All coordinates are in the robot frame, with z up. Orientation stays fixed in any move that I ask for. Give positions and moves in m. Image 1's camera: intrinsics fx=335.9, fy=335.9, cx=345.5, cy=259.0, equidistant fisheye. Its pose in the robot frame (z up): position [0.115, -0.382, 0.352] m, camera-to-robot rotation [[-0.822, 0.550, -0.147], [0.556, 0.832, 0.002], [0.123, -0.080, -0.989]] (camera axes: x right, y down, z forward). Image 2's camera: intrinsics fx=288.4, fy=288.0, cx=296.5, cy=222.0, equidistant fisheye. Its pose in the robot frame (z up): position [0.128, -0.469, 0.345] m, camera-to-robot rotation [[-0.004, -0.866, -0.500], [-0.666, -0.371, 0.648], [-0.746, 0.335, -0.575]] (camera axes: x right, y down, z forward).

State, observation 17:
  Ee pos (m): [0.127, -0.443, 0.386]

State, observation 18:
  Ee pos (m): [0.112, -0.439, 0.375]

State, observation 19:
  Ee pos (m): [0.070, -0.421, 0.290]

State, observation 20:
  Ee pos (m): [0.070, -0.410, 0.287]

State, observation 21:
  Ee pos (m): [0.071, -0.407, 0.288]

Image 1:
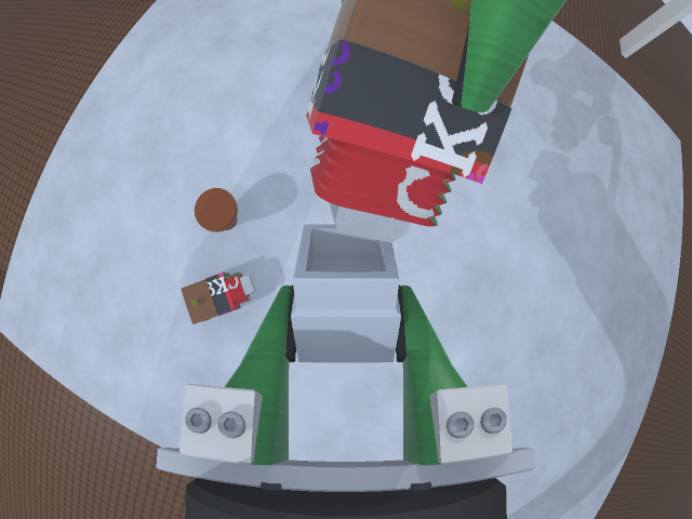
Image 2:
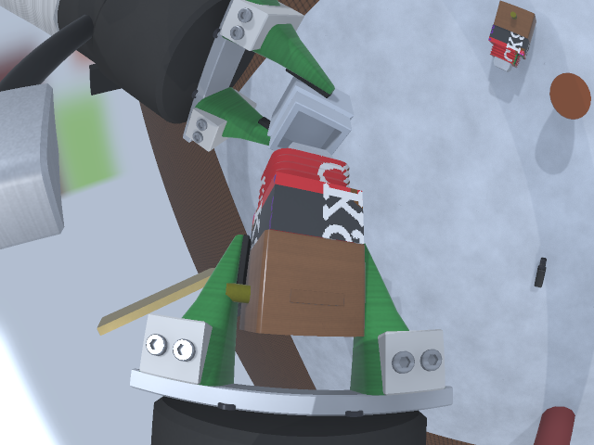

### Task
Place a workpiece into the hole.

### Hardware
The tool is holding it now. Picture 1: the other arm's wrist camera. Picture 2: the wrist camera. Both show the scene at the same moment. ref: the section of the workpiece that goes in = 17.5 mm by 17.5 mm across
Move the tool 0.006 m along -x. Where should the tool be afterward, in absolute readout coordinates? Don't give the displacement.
[0.065, -0.407, 0.288]

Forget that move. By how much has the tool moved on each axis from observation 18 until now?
[-0.041, 0.032, -0.087]
